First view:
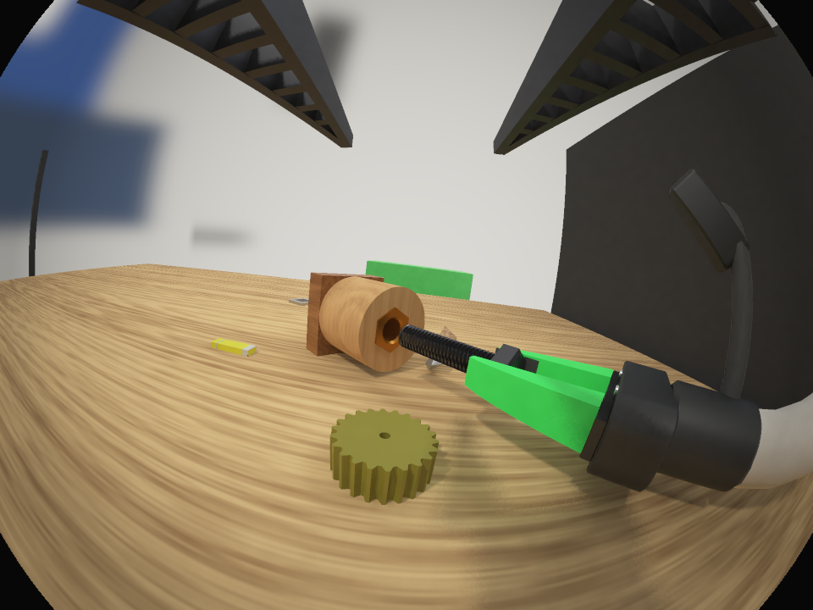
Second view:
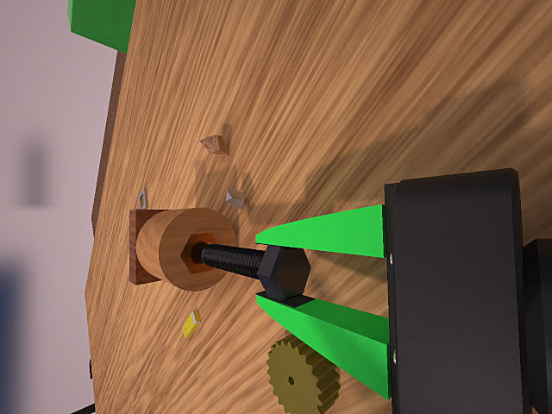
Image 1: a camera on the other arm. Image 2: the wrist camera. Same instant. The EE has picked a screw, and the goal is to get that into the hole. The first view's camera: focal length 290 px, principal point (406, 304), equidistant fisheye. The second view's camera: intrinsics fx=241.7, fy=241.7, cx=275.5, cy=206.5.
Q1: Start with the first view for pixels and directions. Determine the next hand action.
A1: It's lined up and straight, so slide it straight in.
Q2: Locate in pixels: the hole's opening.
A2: (393, 330)
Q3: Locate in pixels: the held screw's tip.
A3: (406, 335)
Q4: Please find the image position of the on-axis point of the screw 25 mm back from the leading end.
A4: (429, 344)
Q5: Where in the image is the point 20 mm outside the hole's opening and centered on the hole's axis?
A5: (409, 337)
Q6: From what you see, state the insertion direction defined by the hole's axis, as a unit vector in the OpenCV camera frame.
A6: [-0.70, -0.20, 0.69]
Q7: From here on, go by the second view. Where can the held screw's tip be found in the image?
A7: (211, 254)
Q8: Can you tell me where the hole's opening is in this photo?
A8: (202, 252)
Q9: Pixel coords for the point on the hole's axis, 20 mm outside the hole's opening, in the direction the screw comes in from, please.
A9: (213, 255)
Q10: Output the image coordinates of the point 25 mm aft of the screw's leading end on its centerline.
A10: (226, 257)
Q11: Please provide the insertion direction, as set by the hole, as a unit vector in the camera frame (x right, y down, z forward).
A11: [-0.69, 0.04, 0.72]
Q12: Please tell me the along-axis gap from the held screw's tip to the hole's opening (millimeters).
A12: 16.4
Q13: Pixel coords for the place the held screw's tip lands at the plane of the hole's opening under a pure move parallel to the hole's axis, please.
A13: (202, 252)
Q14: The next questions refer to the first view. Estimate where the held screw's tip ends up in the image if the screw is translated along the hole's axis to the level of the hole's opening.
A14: (393, 330)
